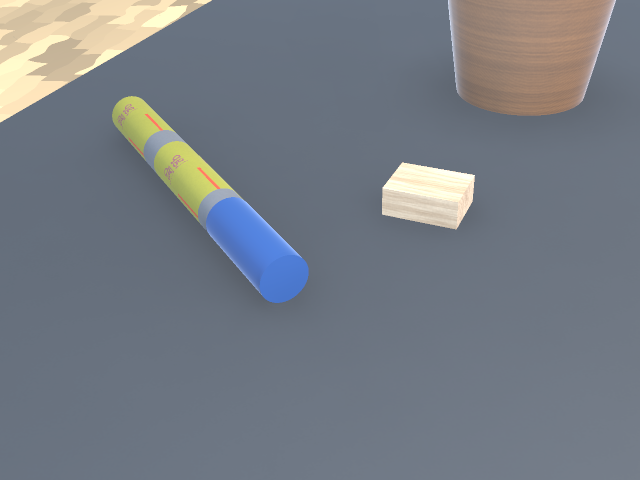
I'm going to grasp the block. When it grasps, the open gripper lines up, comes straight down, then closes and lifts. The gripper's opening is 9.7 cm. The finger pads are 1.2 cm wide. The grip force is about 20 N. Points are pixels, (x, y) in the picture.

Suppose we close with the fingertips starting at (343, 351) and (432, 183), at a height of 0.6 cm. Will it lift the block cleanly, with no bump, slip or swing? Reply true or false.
false
